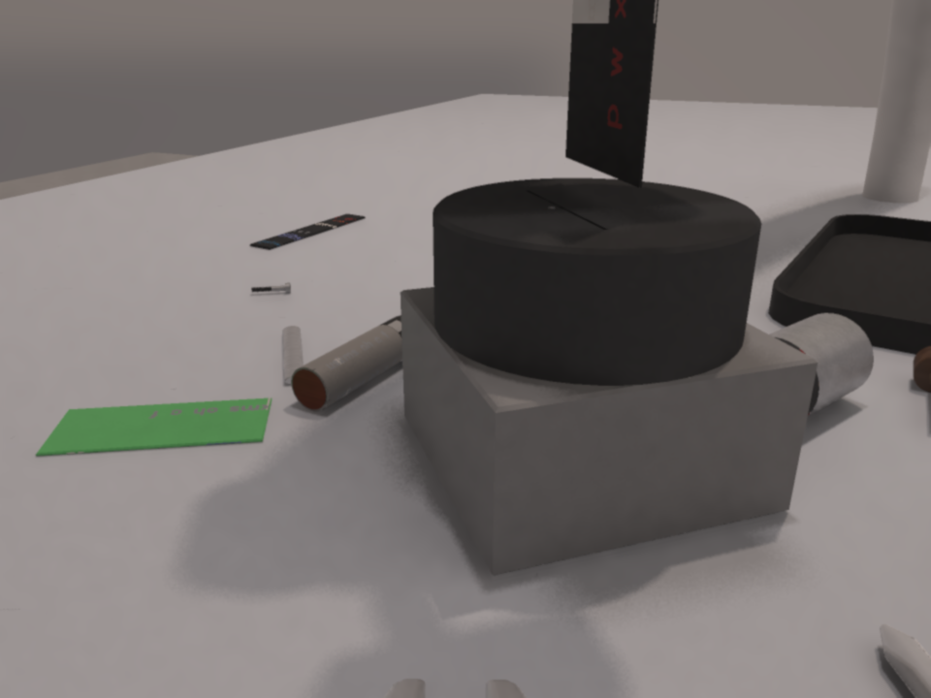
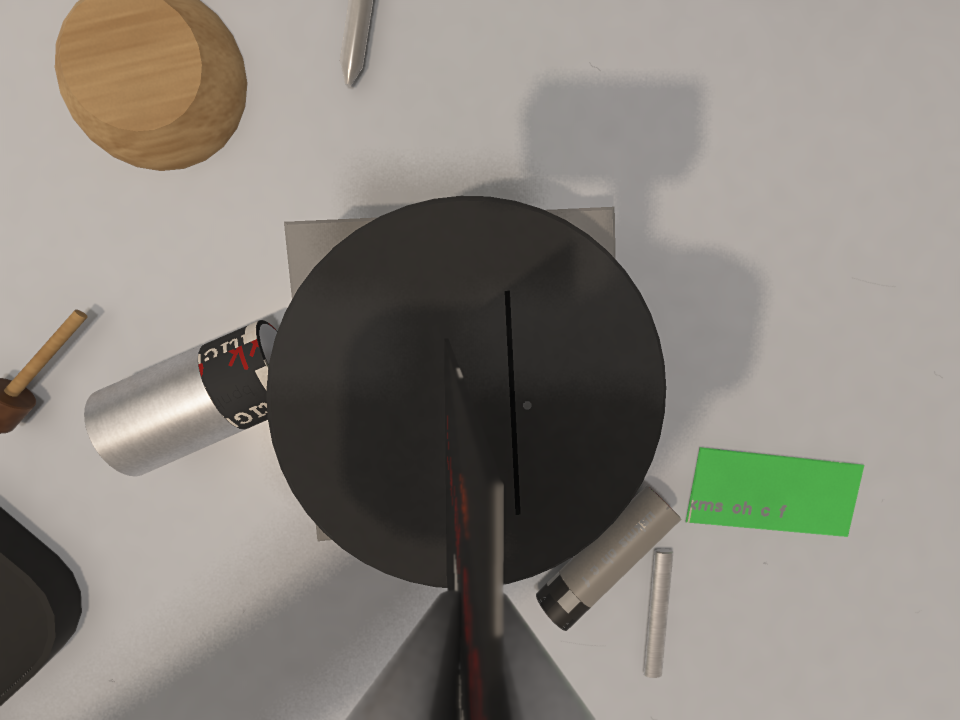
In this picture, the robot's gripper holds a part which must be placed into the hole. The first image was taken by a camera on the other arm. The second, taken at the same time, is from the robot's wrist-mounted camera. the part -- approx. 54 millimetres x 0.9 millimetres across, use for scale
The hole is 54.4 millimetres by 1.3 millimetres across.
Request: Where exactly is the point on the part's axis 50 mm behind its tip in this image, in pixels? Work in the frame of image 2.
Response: (461, 582)
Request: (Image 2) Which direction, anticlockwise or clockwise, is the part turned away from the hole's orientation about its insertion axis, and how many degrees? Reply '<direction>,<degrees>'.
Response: clockwise,3
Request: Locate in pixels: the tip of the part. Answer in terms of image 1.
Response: (599, 171)
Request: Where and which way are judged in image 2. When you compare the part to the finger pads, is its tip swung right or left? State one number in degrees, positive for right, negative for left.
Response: -5
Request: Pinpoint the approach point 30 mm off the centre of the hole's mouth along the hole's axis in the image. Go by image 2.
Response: (538, 442)
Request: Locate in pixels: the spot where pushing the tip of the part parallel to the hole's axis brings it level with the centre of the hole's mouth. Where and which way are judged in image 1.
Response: (597, 198)
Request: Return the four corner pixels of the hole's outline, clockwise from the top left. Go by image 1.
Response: (526, 191), (529, 190), (606, 228), (601, 228)
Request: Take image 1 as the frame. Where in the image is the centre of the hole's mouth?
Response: (562, 208)
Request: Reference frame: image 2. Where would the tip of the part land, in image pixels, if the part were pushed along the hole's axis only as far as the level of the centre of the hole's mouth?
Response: (446, 448)
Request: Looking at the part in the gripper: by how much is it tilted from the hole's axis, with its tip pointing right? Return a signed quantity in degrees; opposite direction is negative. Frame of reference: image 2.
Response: 0
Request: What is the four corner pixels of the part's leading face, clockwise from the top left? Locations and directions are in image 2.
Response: (444, 345), (448, 345), (450, 568), (446, 568)
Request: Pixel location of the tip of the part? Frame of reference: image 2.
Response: (447, 459)
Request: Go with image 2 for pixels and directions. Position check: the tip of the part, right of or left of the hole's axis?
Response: Left
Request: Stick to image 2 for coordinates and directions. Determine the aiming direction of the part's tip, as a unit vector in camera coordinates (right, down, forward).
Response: [-0.09, -0.14, 0.99]
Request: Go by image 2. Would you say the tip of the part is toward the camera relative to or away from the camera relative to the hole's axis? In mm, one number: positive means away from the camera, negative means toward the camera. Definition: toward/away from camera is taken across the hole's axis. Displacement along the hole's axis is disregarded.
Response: 4
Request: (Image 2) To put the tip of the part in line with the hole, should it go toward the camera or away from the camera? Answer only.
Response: Toward
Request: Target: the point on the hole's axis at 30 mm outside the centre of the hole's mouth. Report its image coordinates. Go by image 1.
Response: (567, 101)
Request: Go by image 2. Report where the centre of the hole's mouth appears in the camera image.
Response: (512, 406)
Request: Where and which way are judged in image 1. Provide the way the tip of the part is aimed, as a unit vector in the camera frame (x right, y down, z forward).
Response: [0.00, 0.92, 0.39]
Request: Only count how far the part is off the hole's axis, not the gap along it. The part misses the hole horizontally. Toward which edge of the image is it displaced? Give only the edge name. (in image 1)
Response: right
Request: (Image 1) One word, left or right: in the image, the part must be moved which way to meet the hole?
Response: left
